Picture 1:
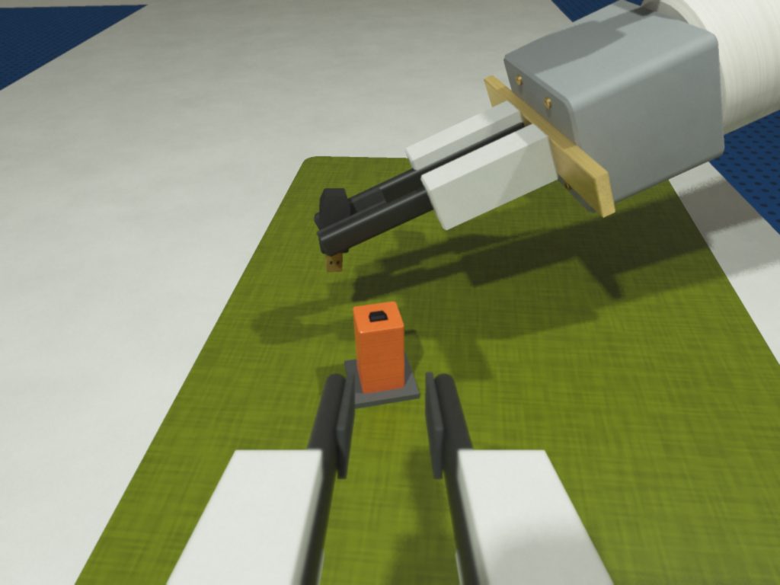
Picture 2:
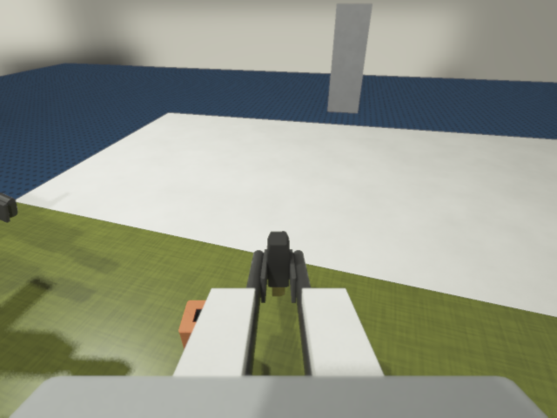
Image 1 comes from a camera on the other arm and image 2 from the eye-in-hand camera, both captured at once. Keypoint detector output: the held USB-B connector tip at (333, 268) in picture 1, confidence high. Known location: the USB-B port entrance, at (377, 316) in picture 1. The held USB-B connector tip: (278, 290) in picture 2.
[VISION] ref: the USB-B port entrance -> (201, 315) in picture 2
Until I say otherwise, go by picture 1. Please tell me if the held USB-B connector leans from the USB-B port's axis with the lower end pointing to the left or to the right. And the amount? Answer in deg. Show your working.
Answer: Lower end at (333, 268)
30 mm back along its center line: (334, 215)
If it were straight, that would be at (328, 216)
The difference has a component of 5.9 px to the right
At about 2.09 px/mm, that's 5.9 / 2.09 = 2.8 mm
Its top leans asin(2.8 / 30) = 5° that way, so its lower end points to the left
Answer: left, 5 deg
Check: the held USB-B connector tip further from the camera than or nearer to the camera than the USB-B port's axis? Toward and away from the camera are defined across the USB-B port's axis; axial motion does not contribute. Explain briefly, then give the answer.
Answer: Picture 1: lower end at (333, 268), USB-B port at (377, 316)
Picture 2: lower end at (278, 290), USB-B port at (201, 315)
Let g be the gap along the axis, d the offset away from picture 1's camera, and s the offset to the right in picture 1
s ≈ -19.7 mm
In picture 1 it looks 25.3 mm out along the axis: 0.79 g + 0.61 d + 0.03 s = 25.3
In picture 2 it looks 44.3 mm across the axis (right is positive): 0.89 d - 0.46 s = 44.3
Solving: g = 2.2 mm, d = 39.6 mm
Answer: further
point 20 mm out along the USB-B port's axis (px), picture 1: (376, 280)
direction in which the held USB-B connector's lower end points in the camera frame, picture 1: [-0.07, 0.82, 0.56]
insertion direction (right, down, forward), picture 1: [0.02, 0.81, 0.58]
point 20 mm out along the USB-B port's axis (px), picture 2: (195, 289)
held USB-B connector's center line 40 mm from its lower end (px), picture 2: (278, 241)
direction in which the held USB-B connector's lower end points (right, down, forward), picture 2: [0.00, 0.78, 0.63]
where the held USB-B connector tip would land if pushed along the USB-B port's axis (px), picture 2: (278, 293)
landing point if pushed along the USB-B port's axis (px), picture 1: (333, 271)
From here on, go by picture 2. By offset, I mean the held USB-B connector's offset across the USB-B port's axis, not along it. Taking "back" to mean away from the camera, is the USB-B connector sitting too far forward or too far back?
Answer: too far back
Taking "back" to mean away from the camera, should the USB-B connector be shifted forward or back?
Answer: forward
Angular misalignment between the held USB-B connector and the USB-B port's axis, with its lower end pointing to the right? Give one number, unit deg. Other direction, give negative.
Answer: 1
